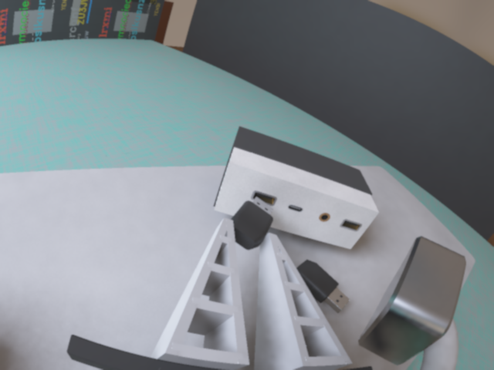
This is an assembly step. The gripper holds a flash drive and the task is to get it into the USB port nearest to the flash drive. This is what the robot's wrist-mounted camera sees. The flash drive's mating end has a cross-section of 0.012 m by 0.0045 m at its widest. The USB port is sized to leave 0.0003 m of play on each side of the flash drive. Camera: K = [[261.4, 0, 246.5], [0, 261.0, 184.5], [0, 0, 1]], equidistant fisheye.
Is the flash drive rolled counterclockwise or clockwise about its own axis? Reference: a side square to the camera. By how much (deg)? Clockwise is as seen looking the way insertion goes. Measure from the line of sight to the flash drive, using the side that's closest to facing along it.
clockwise, 3 degrees
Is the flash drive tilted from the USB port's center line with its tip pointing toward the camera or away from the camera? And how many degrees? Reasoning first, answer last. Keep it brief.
Tip at (262, 205)
30 mm back along its center line: (246, 230)
If it were straight, that would be at (260, 243)
The difference has a component of 9.7 px toward the camera
At about 1.48 px/mm, that's 9.7 / 1.48 = 6.6 mm
Its rear end leans asin(6.6 / 30) = 13° that way, so its tip points away from the camera
Answer: away, 13 degrees
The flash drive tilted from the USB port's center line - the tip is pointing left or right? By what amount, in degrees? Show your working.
Tip at (262, 205)
30 mm back along its center line: (246, 230)
If it were straight, that would be at (260, 243)
The difference has a component of 14.3 px left
At about 2.1 px/mm, that's 14.3 / 2.1 = 6.8 mm
Its rear end leans asin(6.8 / 30) = 13° that way, so its tip points right
Answer: right, 13 degrees
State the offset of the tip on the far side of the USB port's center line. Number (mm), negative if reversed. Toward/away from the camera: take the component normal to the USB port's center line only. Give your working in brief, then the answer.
Tip at (262, 205), USB port at (263, 198)
Gap along the axis ≈ 5.3 mm
Pushed straight in, it lands at (263, 199)
Its miss has a component of 1.3 px away from the camera
Scale that way ≈ 1.37 px/mm
Offset = 1.3 / 1.37 = 0.9 mm
Answer: 0.9
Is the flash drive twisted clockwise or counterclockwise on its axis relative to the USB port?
clockwise
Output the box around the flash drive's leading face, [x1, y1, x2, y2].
[252, 196, 273, 214]
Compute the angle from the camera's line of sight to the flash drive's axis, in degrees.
28 degrees
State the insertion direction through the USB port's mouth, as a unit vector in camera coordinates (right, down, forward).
[0.09, -0.55, 0.83]
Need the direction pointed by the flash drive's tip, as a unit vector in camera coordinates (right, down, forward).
[0.31, -0.32, 0.89]
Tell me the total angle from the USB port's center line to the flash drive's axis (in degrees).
18 degrees
